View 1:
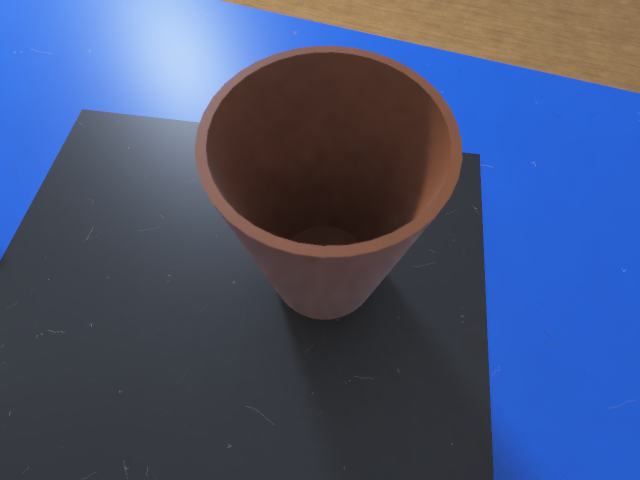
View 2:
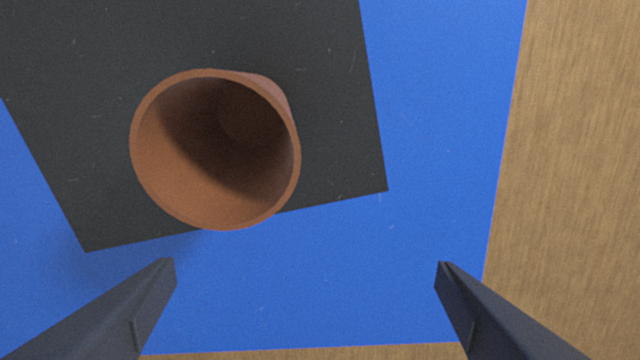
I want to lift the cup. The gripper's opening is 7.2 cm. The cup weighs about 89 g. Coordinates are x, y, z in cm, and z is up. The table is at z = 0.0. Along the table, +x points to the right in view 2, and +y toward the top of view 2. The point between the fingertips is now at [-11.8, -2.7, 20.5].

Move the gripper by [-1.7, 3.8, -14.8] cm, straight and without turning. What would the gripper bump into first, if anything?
The cup

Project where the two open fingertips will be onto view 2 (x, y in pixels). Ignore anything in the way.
[223, 74] and [340, 78]
